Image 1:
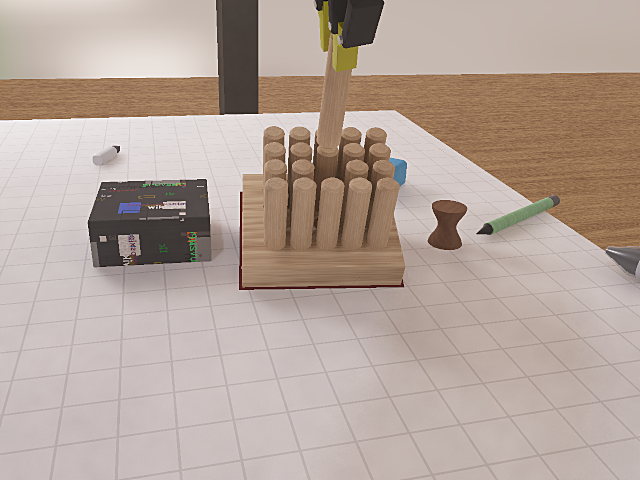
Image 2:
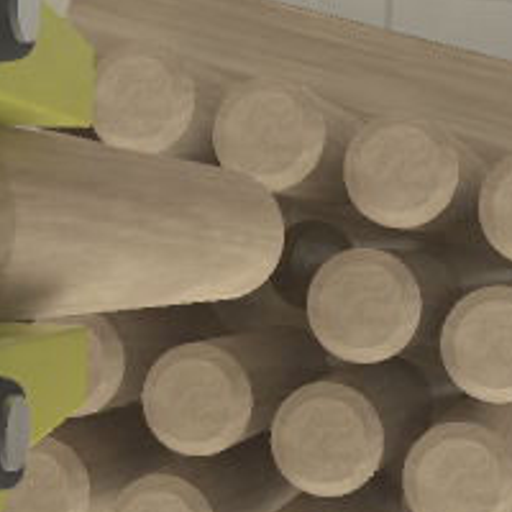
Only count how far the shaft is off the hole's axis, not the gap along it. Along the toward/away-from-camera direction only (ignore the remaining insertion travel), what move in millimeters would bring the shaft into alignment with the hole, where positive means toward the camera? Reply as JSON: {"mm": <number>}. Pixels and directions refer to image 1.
{"mm": -6}
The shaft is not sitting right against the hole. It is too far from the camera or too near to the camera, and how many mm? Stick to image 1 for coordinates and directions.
Too near to the camera, by 6 mm.
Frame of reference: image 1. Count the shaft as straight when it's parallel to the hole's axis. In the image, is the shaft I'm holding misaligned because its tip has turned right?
No
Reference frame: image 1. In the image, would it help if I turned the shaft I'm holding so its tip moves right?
Yes
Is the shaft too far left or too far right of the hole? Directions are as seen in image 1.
left
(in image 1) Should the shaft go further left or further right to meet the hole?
right
